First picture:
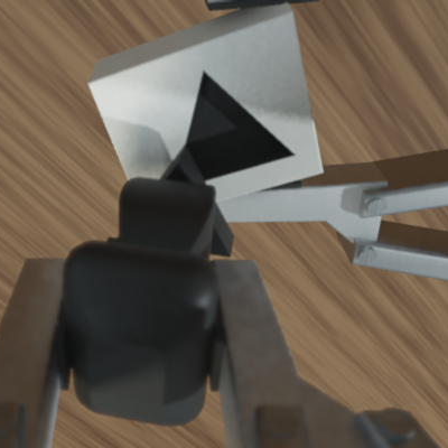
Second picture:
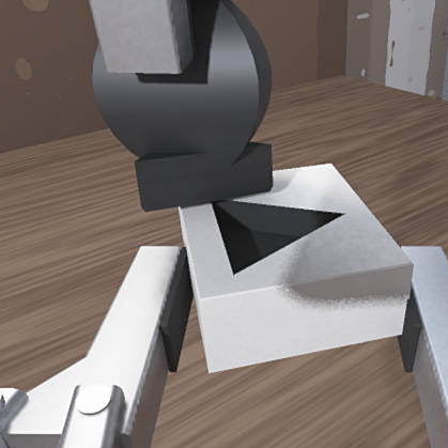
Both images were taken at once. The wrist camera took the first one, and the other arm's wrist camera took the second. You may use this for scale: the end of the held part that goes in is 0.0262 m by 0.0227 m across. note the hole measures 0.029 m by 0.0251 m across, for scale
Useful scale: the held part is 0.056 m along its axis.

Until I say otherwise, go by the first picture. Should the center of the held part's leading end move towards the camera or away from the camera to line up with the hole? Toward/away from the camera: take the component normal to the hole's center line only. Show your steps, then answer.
The first picture: leading end at (182, 200), hole at (223, 141)
The second picture: leading end at (200, 192), hole at (263, 225)
Let g be the gap along the axis, d the offset away from the first picture's camera, and s the offset to the right in the first picture
s ≈ -10.4 mm
In the first picture it looks 11.7 mm out along the axis: 0.42 g + 0.9 d + 0.09 s = 11.7
In the second picture it looks 7.5 mm out along the axis: 0.86 g + 0.01 d - 0.5 s = 7.5
Solving: g = 2.5 mm, d = 12.9 mm
Answer: towards

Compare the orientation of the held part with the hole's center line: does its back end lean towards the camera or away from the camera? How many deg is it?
away, 1°

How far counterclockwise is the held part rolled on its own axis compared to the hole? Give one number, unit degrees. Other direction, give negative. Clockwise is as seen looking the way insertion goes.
-20

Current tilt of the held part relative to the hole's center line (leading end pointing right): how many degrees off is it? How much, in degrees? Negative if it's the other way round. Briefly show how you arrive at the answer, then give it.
Leading end at (182, 200)
50 mm back along its center line: (134, 355)
If it were straight, that would be at (183, 353)
The difference has a component of 49.5 px left
At about 5.96 px/mm, that's 49.5 / 5.96 = 8.3 mm
Its back end leans asin(8.3 / 50) = 10° that way, so its leading end points right
Answer: 10
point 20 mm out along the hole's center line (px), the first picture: (230, 184)
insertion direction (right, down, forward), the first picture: [0.06, -0.60, 0.79]
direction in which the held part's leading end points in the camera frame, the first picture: [0.22, -0.61, 0.76]
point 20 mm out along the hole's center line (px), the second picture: (258, 124)
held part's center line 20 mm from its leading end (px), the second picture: (189, 90)
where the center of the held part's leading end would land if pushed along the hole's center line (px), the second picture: (201, 202)
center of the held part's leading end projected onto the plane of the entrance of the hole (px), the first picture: (182, 195)
